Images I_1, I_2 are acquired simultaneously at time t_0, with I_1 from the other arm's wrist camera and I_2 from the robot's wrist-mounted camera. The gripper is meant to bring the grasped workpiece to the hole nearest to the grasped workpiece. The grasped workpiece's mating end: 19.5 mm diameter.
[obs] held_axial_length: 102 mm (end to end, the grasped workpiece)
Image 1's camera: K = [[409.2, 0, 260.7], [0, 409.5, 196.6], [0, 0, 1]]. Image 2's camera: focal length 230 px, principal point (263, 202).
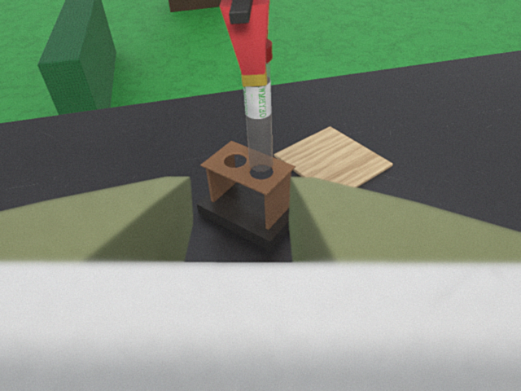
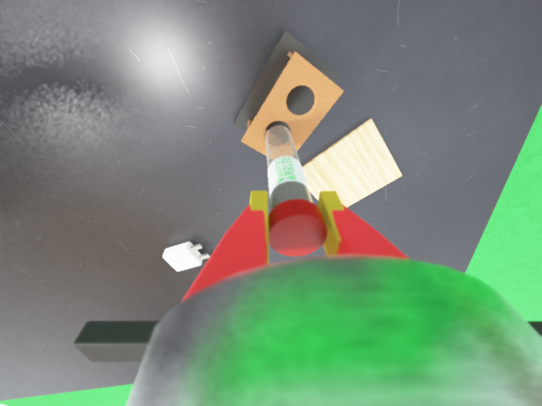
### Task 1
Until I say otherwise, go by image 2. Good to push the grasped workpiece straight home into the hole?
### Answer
Yes. It's lined up and straight, so guide it straight in.
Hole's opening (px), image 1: (261, 171)
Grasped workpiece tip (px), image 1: (261, 165)
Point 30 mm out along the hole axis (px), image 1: (260, 141)
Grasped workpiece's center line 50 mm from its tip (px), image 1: (258, 112)
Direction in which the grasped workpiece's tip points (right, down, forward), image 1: [0.04, 0.73, 0.68]
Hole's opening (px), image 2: (277, 134)
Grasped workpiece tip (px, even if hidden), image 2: (278, 137)
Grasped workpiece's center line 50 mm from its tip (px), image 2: (284, 171)
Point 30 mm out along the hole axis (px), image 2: (281, 151)
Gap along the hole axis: 6 mm
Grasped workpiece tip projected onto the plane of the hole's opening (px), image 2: (277, 134)
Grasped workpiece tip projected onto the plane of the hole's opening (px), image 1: (261, 171)
